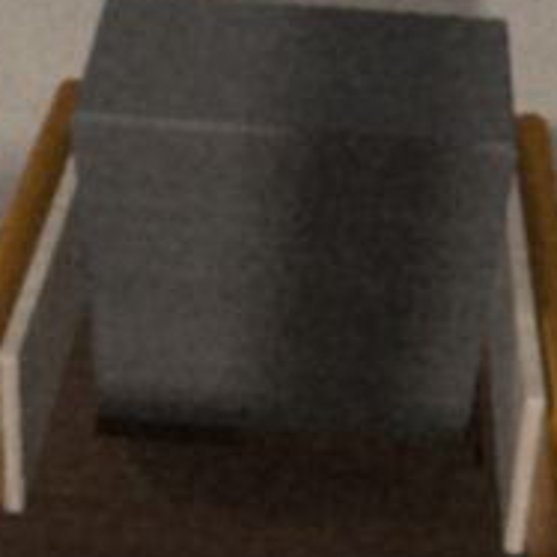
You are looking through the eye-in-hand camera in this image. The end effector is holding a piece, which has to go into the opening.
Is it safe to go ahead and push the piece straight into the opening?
Yes. It's lined up and straight, so slide it straight in.
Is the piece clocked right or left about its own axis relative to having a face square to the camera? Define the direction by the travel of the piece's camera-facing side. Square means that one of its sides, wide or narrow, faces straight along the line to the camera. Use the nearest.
left
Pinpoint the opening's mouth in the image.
[294, 367]
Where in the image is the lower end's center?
[287, 362]
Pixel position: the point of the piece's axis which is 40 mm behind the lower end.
[299, 87]
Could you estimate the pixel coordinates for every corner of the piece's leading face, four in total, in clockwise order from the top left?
[132, 289], [454, 314], [457, 442], [106, 414]
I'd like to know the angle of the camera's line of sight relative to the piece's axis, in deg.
30.8°
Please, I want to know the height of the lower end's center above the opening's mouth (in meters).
0.002 m
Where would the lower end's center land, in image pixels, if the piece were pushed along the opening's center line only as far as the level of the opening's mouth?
[286, 371]
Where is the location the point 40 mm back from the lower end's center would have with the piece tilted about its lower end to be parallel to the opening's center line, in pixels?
[299, 87]
